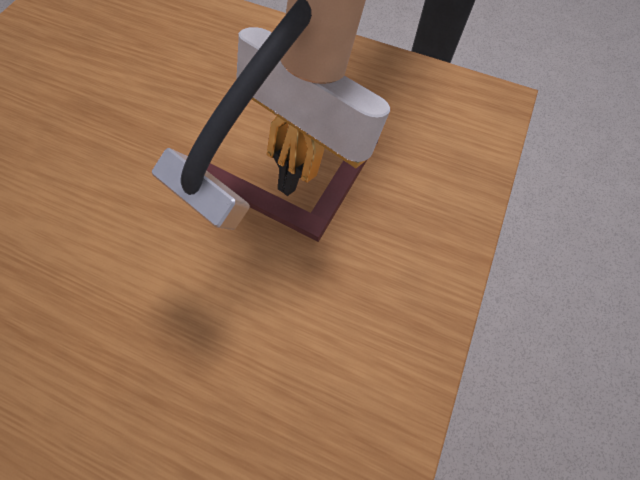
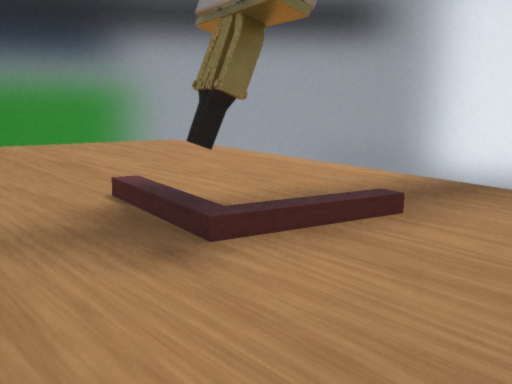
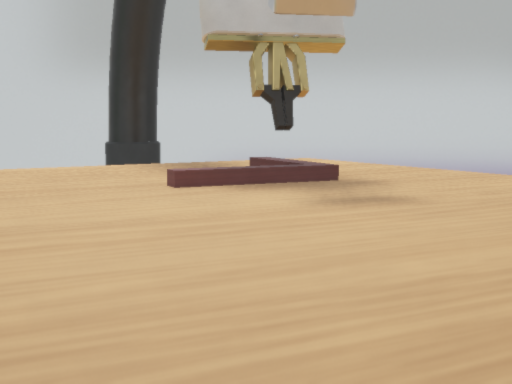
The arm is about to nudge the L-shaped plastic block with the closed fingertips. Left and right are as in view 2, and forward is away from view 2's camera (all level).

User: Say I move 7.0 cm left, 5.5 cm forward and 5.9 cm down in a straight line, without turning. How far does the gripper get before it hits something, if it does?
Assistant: About 5.6 cm
